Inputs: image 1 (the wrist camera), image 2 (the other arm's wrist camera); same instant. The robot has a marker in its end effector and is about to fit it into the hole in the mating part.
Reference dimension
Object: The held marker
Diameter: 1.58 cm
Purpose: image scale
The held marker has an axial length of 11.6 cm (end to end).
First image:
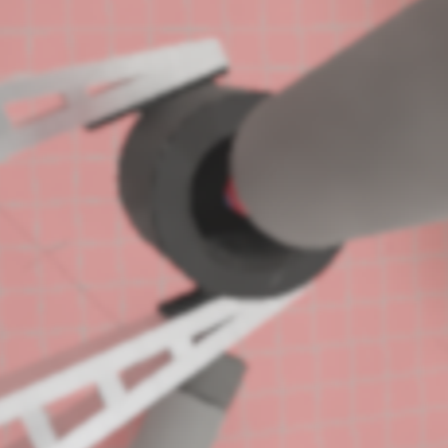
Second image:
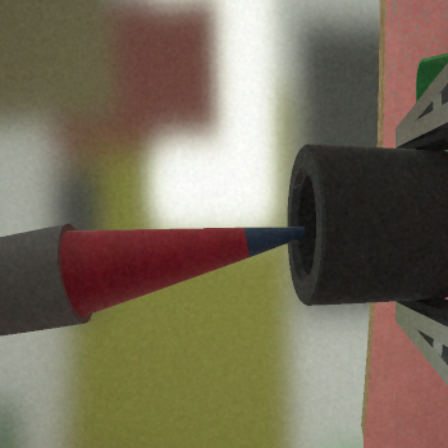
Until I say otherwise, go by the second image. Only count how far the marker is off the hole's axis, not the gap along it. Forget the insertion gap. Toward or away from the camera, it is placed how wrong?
Too much toward the camera

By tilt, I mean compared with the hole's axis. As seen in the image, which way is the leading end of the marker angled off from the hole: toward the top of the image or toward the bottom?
top

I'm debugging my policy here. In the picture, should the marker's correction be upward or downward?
Upward

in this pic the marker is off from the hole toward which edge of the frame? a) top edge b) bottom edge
b

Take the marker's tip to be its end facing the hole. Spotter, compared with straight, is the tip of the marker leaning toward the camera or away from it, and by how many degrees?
Toward the camera, 4°

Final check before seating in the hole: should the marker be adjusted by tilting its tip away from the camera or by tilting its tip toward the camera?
It should be adjusted by tilting its tip 4° away from the camera.
